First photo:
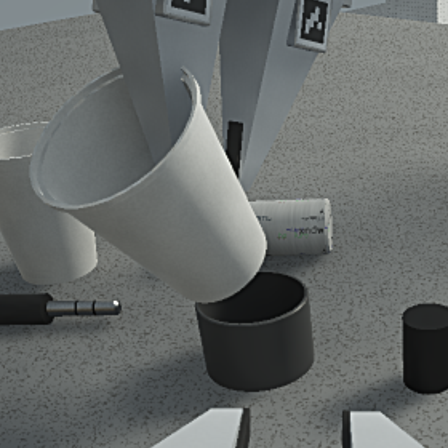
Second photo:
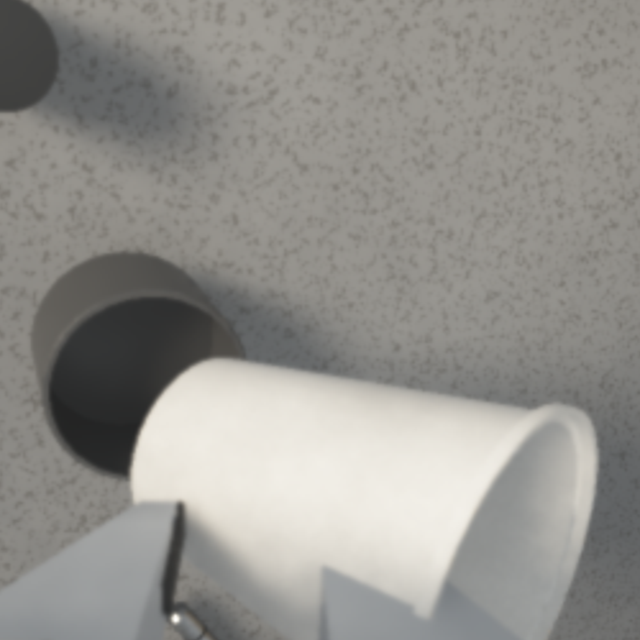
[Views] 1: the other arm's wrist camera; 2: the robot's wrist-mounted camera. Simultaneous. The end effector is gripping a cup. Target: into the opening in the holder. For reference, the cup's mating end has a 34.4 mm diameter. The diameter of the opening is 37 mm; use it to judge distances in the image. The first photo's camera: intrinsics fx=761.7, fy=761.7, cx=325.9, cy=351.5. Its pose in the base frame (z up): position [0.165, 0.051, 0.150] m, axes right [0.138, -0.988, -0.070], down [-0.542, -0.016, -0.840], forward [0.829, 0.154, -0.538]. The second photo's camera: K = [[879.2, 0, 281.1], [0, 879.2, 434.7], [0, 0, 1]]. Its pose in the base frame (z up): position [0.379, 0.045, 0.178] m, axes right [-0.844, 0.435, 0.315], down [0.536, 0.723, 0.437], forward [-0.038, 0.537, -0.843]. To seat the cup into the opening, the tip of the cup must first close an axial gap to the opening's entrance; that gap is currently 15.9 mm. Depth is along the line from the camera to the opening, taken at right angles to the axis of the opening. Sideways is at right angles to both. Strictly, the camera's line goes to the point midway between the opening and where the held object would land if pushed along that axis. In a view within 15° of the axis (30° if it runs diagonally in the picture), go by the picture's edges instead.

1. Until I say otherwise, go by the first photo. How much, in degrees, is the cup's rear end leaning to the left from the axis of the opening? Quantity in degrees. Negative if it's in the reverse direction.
22
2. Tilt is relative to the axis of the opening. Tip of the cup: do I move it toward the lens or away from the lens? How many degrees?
Toward the lens, 23°
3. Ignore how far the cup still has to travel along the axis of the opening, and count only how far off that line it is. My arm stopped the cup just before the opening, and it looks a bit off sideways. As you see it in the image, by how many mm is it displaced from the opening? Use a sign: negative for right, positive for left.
+9 mm
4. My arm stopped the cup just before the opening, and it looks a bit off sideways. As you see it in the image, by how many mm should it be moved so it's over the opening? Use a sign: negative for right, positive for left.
-9 mm
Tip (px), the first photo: (219, 258)
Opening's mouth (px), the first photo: (251, 296)
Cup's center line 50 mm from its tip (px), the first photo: (133, 156)
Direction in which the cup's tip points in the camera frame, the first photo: [0.37, 0.47, 0.80]
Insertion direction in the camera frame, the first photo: [0.07, 0.84, 0.54]
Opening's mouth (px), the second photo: (149, 390)
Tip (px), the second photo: (205, 451)
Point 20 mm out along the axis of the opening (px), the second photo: (171, 437)
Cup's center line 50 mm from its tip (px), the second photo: (449, 558)
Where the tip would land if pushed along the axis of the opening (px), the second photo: (185, 414)
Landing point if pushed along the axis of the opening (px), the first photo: (226, 300)
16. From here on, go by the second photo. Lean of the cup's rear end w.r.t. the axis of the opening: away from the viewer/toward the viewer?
Away
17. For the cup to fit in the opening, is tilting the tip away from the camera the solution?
Yes
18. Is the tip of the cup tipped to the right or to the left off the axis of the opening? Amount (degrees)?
Left, 29°
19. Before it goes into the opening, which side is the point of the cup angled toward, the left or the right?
It's angled toward the left.
